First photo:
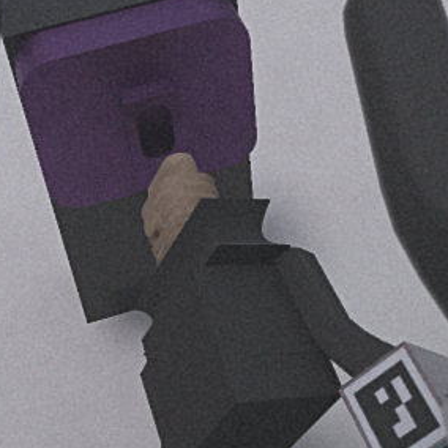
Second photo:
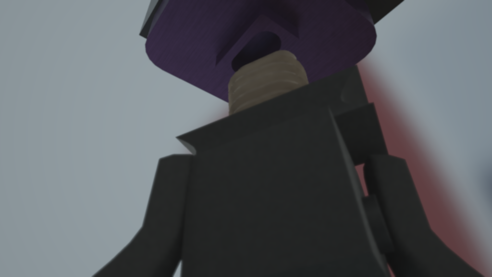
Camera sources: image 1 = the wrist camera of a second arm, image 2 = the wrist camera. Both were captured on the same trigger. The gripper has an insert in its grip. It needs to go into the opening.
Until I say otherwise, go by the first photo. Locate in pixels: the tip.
(169, 174)
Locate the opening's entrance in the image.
(156, 132)
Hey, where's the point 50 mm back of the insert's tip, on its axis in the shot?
(231, 354)
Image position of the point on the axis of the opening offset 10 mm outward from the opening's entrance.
(165, 157)
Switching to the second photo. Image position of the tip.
(265, 69)
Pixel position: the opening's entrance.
(255, 55)
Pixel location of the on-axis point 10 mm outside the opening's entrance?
(255, 75)
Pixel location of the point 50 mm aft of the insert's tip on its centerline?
(284, 212)
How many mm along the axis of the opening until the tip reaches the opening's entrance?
11.8 mm
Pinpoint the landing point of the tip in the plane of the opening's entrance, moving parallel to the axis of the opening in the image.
(264, 44)
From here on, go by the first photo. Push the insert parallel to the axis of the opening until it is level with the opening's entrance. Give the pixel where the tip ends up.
(158, 144)
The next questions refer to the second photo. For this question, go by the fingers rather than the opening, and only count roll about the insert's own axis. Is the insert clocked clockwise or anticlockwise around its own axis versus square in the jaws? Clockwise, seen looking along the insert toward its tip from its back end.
Anticlockwise
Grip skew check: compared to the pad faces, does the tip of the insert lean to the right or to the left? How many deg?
Left, 4°
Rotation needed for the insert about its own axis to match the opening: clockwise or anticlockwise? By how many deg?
Anticlockwise, 27°
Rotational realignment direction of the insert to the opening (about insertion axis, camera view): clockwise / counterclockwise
counterclockwise
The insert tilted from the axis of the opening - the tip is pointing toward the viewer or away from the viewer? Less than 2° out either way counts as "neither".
Away
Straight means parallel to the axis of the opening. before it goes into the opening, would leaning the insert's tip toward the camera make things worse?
no
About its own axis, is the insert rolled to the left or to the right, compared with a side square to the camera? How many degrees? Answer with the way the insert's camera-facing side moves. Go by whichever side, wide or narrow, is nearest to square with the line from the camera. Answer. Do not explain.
Left, 18°
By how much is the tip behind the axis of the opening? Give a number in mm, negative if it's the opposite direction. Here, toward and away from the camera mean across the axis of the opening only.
-4.2
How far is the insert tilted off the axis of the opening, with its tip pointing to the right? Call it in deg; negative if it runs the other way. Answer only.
-4
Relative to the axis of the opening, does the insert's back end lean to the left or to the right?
Right
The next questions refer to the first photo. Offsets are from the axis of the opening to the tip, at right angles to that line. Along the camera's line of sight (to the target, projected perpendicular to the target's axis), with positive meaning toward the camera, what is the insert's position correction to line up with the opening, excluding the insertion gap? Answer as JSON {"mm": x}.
{"mm": 5.3}
